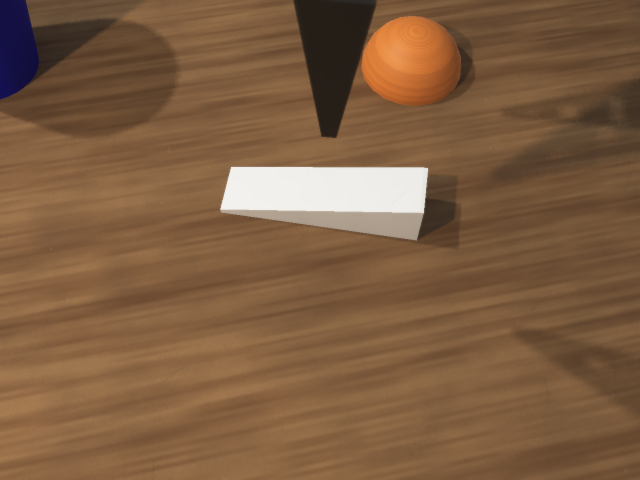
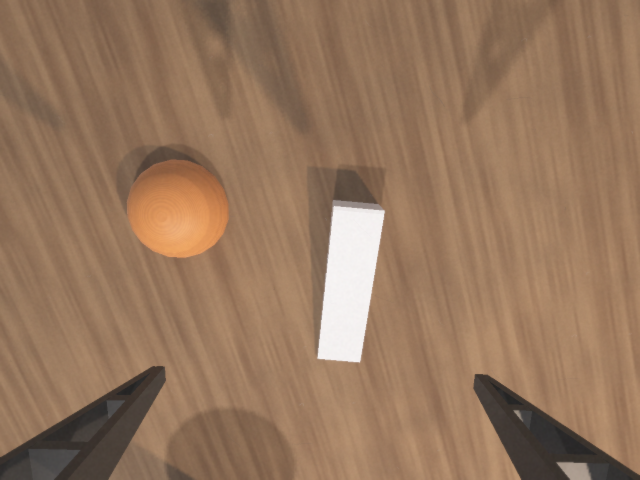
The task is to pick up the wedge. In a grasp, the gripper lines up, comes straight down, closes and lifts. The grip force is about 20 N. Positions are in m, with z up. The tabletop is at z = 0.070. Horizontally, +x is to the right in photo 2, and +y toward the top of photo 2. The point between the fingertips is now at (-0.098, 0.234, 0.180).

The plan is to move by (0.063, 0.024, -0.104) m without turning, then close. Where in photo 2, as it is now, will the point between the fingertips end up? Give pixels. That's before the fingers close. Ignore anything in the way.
(430, 242)

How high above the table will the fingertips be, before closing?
0.006 m

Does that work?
No.

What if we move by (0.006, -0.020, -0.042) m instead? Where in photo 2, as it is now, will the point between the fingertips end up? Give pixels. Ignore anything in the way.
(334, 365)

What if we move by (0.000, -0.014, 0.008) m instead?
(319, 426)

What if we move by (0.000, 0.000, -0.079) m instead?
(321, 297)
